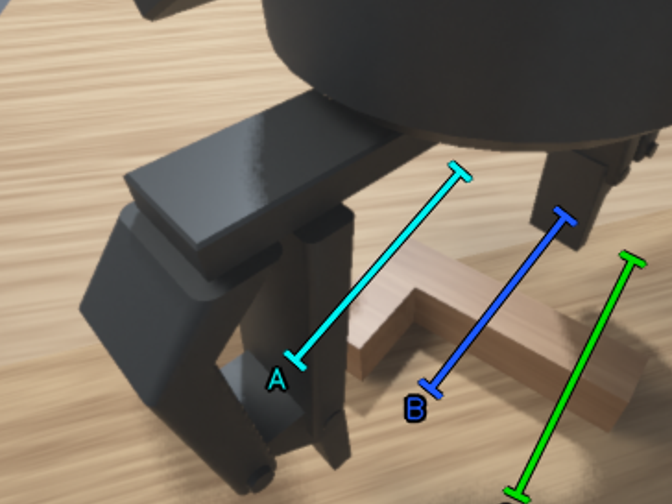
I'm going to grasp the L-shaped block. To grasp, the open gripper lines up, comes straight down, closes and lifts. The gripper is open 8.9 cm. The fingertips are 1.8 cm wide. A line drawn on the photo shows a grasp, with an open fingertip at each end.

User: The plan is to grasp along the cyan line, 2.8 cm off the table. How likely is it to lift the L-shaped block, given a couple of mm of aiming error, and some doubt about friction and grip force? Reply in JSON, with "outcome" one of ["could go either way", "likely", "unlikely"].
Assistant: {"outcome": "unlikely"}
